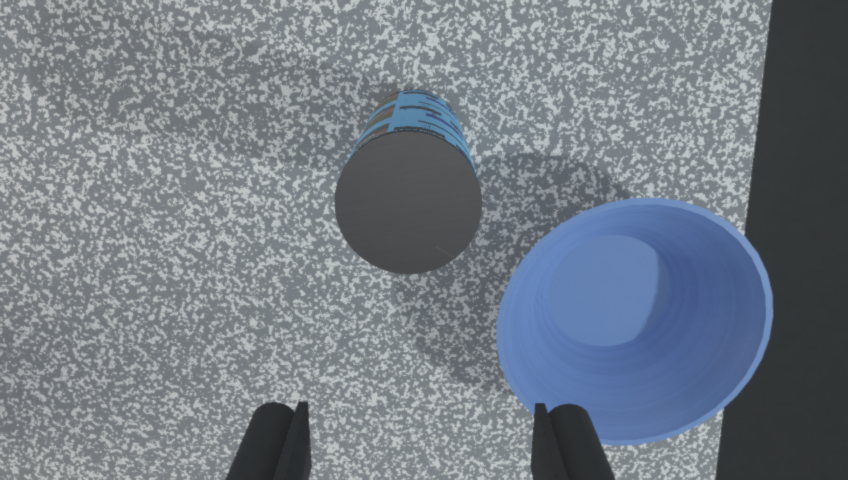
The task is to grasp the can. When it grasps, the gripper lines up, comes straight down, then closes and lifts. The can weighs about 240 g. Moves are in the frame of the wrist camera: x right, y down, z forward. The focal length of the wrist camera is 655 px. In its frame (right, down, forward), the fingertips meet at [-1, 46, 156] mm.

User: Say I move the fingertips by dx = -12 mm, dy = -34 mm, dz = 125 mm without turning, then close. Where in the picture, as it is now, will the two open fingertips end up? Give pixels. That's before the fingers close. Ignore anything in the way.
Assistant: [333, 268] and [457, 269]

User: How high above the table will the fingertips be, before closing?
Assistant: 98 mm

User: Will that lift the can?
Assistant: No

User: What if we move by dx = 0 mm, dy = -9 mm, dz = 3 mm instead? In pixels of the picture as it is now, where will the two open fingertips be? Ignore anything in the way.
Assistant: [312, 391] and [530, 392]

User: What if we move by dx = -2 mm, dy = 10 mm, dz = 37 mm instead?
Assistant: [325, 429] and [504, 430]

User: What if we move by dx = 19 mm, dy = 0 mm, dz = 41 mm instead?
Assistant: [396, 393] and [572, 394]

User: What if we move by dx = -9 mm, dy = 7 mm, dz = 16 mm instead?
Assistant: [286, 442] and [487, 443]
